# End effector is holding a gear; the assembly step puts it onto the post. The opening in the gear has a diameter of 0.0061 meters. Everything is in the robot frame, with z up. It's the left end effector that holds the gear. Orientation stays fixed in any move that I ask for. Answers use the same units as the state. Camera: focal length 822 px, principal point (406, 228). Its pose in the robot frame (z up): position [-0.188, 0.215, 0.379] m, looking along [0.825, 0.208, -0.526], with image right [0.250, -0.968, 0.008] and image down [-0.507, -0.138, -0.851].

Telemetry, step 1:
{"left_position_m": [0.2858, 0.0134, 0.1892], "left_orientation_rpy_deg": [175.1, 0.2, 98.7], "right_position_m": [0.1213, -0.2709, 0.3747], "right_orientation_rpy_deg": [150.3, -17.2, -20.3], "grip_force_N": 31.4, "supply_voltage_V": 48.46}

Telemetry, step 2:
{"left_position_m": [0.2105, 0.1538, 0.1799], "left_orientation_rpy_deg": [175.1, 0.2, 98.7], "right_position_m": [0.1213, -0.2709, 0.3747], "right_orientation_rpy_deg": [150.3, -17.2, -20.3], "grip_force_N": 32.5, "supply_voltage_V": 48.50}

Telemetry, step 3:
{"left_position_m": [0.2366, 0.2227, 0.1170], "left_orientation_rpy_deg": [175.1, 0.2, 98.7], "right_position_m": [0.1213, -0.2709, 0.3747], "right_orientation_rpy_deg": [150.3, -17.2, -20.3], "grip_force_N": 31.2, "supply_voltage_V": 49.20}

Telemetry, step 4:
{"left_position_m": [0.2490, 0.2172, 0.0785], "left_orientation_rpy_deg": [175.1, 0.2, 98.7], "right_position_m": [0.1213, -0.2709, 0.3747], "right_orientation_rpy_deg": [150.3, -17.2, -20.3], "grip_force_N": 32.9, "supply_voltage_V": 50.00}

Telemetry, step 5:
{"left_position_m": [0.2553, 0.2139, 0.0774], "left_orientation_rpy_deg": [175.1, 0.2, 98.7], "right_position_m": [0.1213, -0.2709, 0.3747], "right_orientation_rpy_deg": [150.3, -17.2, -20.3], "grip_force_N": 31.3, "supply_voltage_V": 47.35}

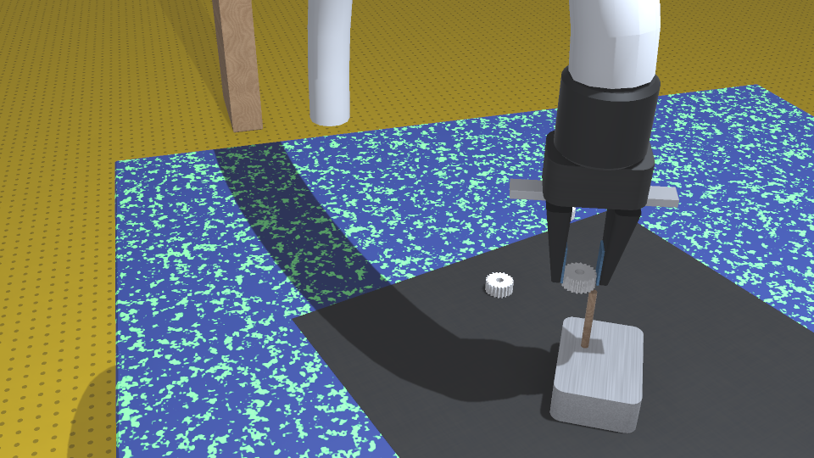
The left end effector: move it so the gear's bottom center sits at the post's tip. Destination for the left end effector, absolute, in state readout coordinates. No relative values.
[0.2546, 0.2038, 0.0737]
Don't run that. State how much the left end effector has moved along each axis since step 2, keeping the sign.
[0.0448, 0.0601, -0.1025]
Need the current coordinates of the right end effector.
[0.1213, -0.2709, 0.3747]
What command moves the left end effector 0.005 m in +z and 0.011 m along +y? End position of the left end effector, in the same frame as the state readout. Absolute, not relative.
[0.2553, 0.2249, 0.0824]
